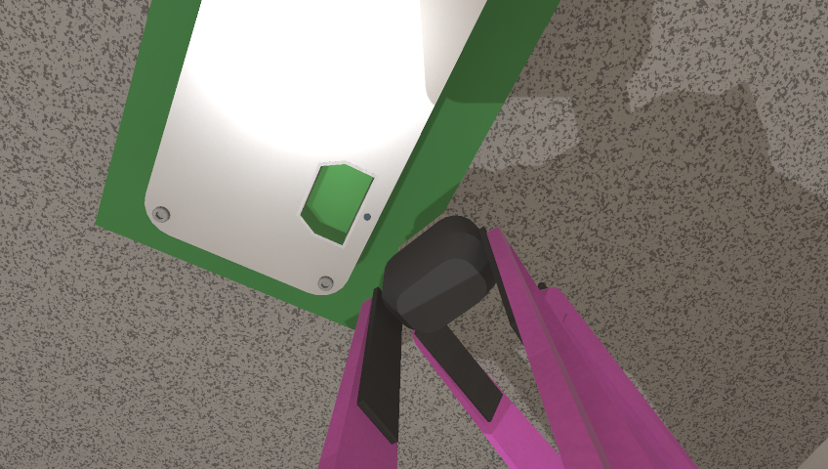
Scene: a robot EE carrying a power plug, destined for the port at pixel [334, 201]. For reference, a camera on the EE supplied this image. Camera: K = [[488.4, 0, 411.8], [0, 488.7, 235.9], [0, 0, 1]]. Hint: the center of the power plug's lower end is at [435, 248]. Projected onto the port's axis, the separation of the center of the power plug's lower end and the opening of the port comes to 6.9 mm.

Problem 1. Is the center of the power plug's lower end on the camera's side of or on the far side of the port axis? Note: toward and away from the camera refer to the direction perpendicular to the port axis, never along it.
far side

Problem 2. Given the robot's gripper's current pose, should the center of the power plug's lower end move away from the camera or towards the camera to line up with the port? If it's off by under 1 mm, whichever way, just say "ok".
towards

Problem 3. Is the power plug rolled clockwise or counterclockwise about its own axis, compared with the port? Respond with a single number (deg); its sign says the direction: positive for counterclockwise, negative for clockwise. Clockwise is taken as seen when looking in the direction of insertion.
-24

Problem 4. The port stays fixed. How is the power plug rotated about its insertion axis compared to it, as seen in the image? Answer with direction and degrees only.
clockwise 24 degrees

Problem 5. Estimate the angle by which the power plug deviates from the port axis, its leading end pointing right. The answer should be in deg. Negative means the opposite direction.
0

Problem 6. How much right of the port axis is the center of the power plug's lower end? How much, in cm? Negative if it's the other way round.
+2.90
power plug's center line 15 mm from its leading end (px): [438, 274]
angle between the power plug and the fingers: 0 degrees
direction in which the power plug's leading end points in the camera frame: [0.00, -0.39, 0.92]
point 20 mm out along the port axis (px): [321, 229]
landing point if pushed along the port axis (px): [434, 238]
